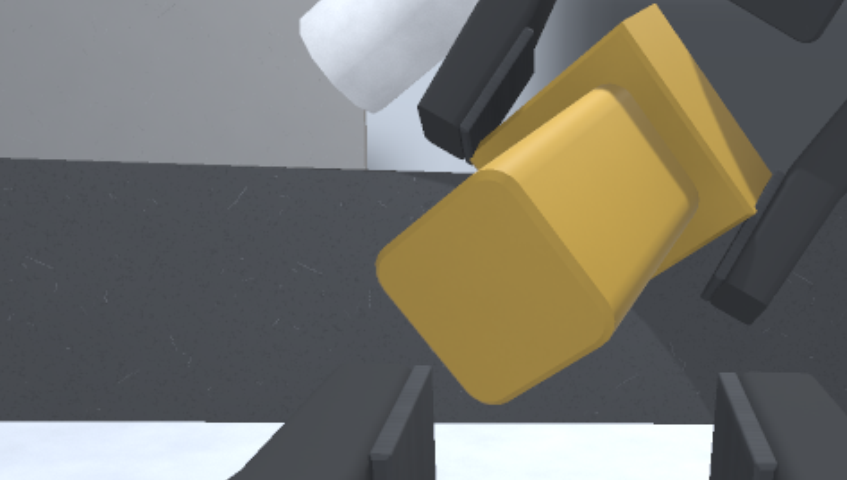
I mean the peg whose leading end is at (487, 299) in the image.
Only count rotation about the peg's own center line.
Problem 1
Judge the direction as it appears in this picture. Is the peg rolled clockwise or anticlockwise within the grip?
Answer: Clockwise
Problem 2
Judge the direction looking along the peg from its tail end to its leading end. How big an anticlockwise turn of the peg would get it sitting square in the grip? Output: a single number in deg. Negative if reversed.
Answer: -26
